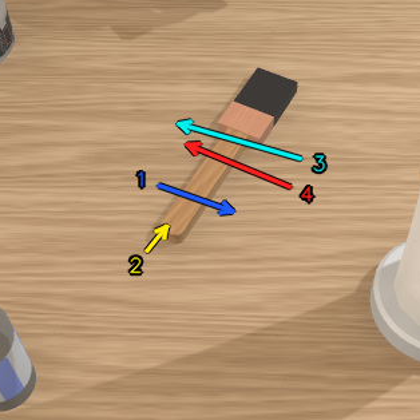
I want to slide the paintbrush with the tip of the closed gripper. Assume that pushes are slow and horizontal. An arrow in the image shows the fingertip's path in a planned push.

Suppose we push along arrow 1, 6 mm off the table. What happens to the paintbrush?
It slides, and turns counterclockwise by about 30° (seen from above).

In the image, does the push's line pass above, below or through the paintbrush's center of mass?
Below it

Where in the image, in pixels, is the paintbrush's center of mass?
(235, 139)

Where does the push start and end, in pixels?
From (159, 185) to (232, 211)
